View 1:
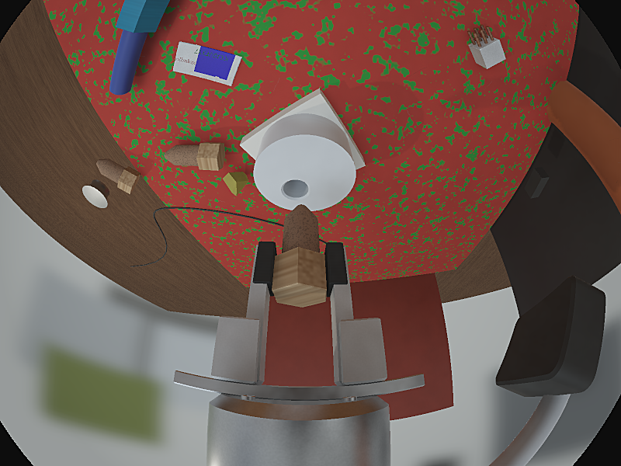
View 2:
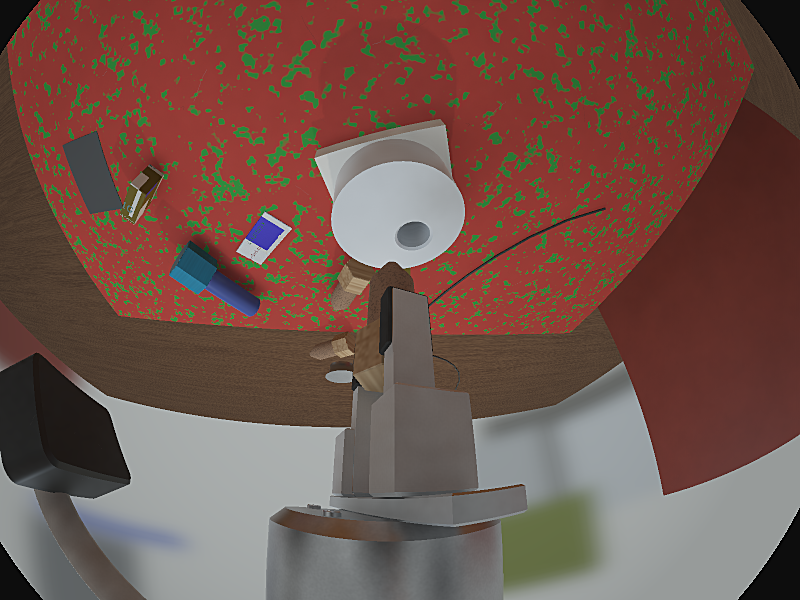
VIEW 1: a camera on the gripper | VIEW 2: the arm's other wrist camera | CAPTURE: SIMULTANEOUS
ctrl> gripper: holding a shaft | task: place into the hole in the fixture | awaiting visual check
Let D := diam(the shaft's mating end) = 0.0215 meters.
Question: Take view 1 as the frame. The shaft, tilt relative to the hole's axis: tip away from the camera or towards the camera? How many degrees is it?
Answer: 6 degrees away
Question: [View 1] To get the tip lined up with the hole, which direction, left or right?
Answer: left
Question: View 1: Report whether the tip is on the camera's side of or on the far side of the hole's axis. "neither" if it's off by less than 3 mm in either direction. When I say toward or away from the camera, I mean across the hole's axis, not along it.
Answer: camera's side
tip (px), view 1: (301, 208)
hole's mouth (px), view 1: (295, 190)
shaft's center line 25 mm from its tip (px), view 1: (300, 237)
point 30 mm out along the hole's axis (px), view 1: (294, 217)
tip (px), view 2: (391, 266)
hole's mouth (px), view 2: (414, 236)
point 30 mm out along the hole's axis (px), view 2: (421, 269)
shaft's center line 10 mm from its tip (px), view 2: (391, 280)
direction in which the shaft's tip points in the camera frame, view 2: [0.00, -0.76, 0.65]
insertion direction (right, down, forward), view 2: [-0.09, -0.79, 0.61]
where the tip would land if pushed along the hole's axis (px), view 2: (386, 221)
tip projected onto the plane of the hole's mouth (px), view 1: (302, 171)
